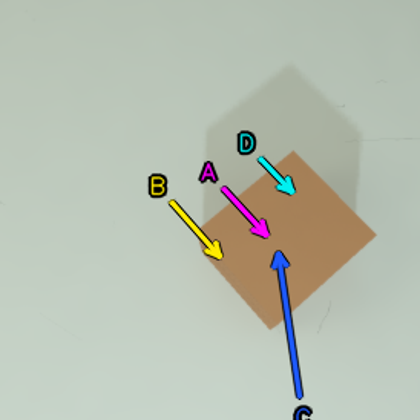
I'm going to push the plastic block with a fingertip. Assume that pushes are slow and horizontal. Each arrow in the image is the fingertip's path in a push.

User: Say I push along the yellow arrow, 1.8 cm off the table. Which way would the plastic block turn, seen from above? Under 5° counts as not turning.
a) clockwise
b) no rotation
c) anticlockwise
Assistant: c
